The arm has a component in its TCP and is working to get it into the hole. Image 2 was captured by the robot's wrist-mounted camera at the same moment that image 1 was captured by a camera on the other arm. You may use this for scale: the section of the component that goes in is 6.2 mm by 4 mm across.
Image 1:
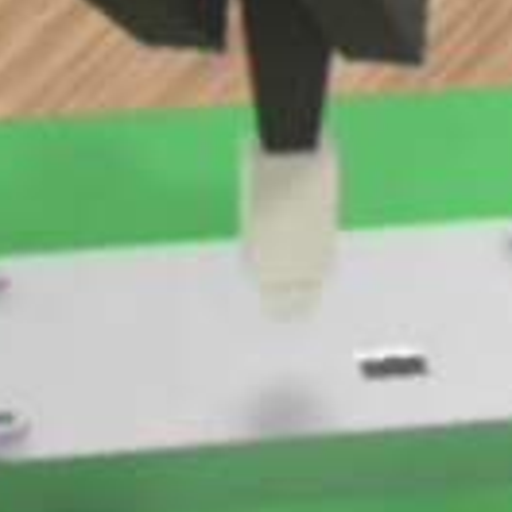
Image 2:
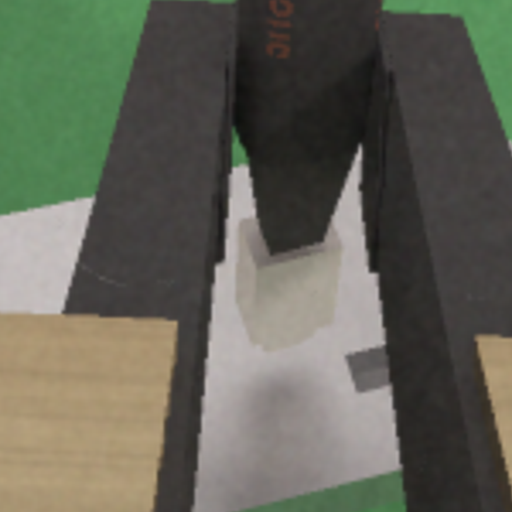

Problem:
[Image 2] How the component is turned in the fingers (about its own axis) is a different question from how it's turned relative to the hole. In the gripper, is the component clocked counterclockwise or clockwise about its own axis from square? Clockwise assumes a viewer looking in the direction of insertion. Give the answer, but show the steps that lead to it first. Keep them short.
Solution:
Across its tip, its midline runs from (266, 344) to (295, 336)
Square in the fingers, that would run from (265, 339) to (296, 341)
So it's rolled about 20° counterclockwise
Final answer: counterclockwise

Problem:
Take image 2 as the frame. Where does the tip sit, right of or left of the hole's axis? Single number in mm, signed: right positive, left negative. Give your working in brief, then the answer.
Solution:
Tip at (281, 340), hole at (381, 365)
Gap along the axis ≈ 5.2 mm
Pushed straight in, it lands at (278, 362)
Its miss has a component of 102.0 px left
Scale that way ≈ 8.94 px/mm
Offset = 102.0 / 8.94 = 11.4 mm
Final answer: -11.4

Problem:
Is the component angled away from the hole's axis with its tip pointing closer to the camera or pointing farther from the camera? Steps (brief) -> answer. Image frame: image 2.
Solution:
Tip at (281, 340)
50 mm back along its center line: (307, 40)
If it were straight, that would be at (308, 61)
The difference has a component of 20.2 px farther from the camera
At about 9.08 px/mm, that's 20.2 / 9.08 = 2.2 mm
Its back end leans asin(2.2 / 50) = 3° that way, so its tip points closer to the camera
Final answer: closer

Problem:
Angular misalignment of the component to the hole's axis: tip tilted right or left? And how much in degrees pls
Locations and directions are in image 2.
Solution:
1° right

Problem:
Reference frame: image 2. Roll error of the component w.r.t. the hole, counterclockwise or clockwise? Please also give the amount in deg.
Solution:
3° counterclockwise
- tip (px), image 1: (288, 317)
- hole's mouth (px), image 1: (393, 364)
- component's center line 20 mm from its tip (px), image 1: (288, 149)
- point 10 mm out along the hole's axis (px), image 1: (395, 285)
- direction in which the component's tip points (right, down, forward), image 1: [-0.01, 0.83, 0.55]
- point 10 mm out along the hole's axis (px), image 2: (390, 321)
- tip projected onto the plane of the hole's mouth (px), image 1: (288, 357)

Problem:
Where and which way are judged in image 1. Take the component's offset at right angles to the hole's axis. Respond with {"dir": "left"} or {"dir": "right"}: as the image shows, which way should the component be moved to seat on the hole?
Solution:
{"dir": "right"}
